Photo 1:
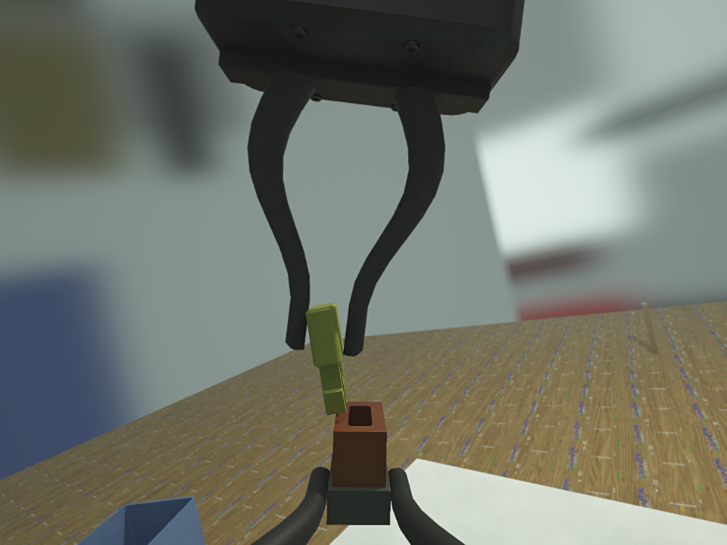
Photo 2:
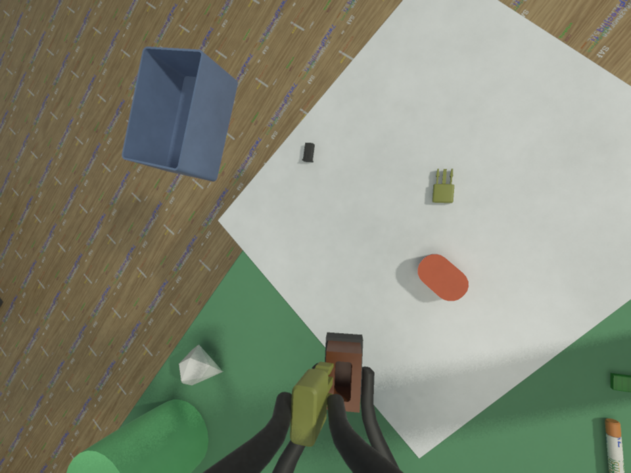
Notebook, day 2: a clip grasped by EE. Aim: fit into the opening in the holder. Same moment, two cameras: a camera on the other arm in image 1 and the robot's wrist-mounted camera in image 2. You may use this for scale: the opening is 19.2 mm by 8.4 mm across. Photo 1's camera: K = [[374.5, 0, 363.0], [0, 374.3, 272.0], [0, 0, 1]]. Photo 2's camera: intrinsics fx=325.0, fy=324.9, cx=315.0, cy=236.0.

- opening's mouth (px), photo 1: (359,415)
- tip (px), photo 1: (337,405)
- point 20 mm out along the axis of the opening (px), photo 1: (360,359)
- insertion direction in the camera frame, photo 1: [-0.02, 1.00, 0.00]
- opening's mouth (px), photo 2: (342,381)
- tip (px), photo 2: (325,379)
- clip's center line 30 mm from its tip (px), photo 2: (307,408)
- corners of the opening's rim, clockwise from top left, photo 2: (335,361), (352,362), (350,402), (333,400)
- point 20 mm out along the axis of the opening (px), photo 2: (342,401)
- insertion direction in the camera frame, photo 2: [0.09, 0.03, 1.00]
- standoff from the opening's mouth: 2.8 mm
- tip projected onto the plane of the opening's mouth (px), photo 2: (326,376)
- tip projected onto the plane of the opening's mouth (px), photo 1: (337,413)
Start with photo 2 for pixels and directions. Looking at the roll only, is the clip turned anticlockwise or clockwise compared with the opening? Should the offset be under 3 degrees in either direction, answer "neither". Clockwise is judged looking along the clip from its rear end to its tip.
neither
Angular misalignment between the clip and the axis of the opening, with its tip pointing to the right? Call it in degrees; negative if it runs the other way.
10
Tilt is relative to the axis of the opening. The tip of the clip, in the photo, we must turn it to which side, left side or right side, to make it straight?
left
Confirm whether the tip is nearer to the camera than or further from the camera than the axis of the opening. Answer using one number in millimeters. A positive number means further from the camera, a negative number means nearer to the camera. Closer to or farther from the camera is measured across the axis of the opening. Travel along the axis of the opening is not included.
-1.2
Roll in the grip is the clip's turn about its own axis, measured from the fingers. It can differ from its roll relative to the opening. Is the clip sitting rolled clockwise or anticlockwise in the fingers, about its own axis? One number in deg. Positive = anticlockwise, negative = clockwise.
0
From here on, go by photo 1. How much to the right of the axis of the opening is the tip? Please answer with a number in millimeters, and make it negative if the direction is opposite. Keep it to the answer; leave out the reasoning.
-8.1
